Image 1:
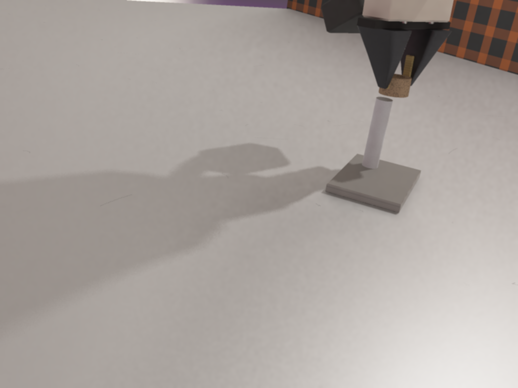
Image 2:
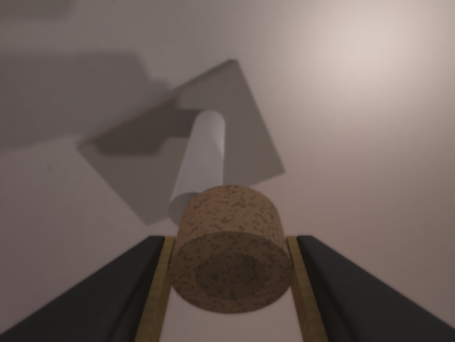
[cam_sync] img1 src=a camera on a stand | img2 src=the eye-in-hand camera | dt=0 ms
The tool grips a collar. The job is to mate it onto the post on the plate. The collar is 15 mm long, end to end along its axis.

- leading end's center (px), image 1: (393, 94)
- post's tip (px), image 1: (384, 99)
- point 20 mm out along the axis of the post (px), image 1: (390, 74)
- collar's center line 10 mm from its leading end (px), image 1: (395, 81)
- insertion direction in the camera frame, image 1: [-0.13, 0.90, 0.41]
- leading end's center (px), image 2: (230, 225)
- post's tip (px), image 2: (194, 213)
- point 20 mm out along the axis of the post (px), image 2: (182, 287)
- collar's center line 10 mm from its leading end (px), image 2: (230, 258)
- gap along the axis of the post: 3.5 mm
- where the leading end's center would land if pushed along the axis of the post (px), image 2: (230, 215)
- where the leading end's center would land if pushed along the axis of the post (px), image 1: (392, 98)

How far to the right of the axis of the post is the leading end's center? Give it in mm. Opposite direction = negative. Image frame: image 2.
9.0

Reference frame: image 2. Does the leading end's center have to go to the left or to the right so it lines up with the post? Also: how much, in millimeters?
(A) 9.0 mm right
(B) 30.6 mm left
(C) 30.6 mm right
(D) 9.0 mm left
D

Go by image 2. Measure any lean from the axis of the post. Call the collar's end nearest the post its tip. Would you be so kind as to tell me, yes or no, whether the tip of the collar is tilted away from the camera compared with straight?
Yes

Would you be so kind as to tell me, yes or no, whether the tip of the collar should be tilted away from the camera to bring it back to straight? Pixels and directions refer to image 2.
No

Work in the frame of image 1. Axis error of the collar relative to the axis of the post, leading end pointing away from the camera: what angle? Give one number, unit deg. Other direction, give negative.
-2

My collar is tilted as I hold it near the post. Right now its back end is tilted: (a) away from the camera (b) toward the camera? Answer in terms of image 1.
a
